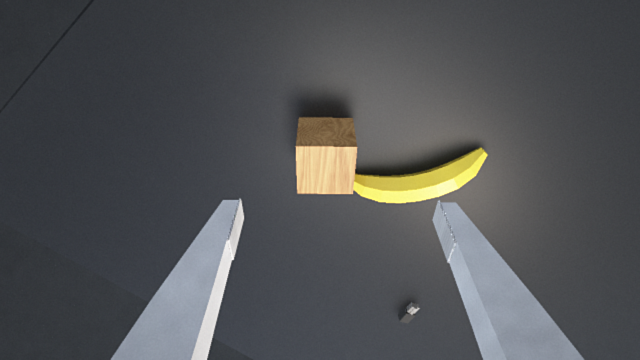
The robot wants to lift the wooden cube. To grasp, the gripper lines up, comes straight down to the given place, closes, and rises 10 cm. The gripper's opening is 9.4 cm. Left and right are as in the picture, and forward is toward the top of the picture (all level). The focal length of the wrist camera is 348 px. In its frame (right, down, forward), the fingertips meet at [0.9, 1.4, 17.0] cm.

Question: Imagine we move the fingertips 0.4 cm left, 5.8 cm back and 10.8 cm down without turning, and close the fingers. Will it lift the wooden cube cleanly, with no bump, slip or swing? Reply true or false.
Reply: false

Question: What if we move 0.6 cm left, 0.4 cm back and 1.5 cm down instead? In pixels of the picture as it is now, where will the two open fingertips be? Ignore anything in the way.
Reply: [237, 195] and [415, 197]

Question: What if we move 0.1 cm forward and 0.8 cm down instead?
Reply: [245, 196] and [431, 198]

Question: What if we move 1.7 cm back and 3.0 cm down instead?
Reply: [255, 195] and [416, 197]

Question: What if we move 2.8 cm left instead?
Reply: [185, 208] and [378, 210]
